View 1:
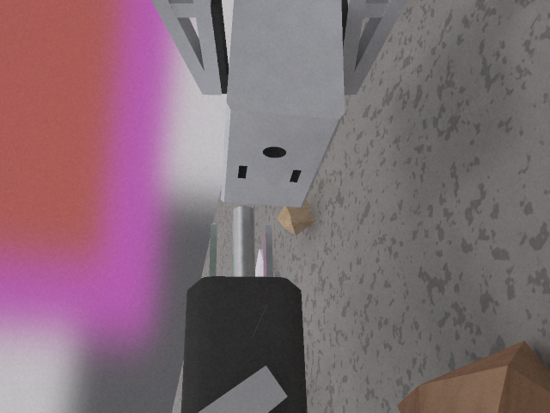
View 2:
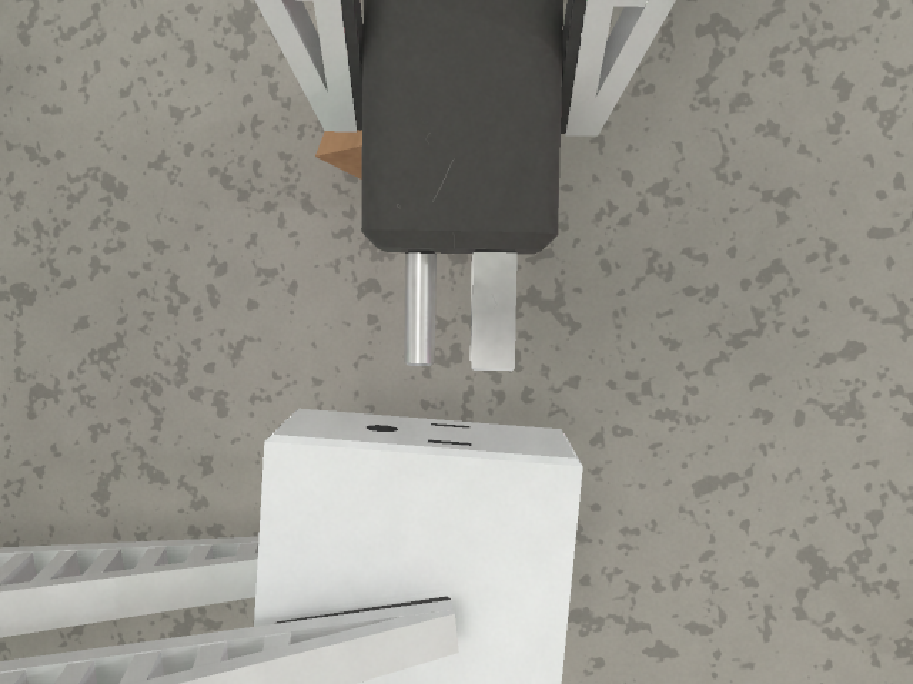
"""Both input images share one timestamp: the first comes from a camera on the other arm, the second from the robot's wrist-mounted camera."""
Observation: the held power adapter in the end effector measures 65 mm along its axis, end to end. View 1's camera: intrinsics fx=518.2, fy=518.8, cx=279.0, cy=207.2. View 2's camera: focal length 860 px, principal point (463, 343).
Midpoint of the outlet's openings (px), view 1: (271, 164)
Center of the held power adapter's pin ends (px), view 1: (242, 219)
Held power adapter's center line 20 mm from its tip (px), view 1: (241, 305)
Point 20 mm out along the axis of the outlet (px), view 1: (268, 247)
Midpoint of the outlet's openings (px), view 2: (418, 431)
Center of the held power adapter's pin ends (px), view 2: (457, 365)
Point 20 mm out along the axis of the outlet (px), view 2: (427, 308)
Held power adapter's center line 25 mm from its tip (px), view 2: (460, 201)
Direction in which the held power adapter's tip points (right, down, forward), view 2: [-0.02, 1.00, 0.07]
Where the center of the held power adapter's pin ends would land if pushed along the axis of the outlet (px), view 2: (451, 442)
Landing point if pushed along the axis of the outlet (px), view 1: (244, 172)
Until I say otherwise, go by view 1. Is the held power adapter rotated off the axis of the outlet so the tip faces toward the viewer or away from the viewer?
Away
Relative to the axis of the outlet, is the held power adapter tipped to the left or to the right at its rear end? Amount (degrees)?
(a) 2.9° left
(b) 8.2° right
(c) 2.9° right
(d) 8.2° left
c
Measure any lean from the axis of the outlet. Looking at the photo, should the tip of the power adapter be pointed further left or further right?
It should be pointed further right.
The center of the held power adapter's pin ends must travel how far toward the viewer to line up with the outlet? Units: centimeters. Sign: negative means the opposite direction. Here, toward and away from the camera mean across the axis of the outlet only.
0.50
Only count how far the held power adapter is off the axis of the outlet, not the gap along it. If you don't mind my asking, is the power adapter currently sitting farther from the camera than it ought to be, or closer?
farther
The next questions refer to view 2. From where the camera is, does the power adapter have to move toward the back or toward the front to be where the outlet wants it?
back
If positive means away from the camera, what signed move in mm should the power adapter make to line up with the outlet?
+5.9 mm
